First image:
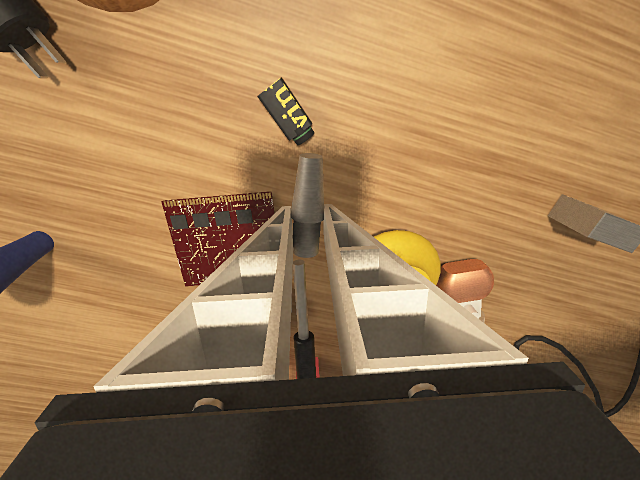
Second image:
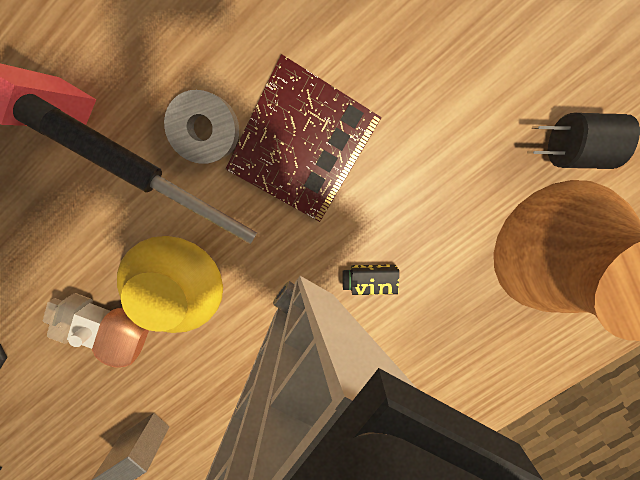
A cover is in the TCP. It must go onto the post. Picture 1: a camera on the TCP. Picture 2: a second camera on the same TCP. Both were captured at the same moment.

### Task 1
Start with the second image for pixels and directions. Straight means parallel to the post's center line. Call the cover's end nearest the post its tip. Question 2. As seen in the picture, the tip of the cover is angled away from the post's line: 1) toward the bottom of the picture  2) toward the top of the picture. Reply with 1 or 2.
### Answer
2
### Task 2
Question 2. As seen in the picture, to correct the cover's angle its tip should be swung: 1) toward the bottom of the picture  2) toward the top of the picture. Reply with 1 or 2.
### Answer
1
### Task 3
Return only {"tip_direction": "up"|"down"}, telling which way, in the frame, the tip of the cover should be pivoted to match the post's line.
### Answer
{"tip_direction": "down"}
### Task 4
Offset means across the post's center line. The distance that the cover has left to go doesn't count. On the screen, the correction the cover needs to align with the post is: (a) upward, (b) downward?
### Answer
(a) upward
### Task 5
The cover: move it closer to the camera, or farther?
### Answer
Farther
